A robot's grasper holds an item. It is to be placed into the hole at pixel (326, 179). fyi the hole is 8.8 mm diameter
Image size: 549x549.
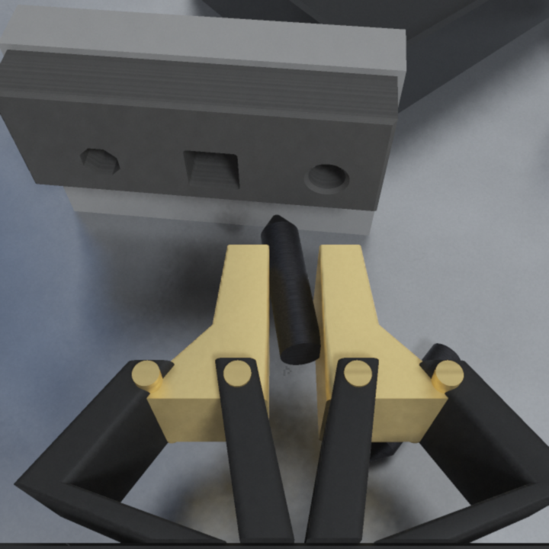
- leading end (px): x=276, y=217
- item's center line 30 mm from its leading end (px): x=297, y=331
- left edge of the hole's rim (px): x=308, y=177
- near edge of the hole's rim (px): x=328, y=167
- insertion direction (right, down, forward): [0.10, -0.85, 0.52]
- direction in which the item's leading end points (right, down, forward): [-0.14, -0.80, 0.59]
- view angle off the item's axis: 49°
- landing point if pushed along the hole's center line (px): x=281, y=175
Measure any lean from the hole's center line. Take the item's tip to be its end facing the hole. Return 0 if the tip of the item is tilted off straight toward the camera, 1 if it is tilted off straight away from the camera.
1
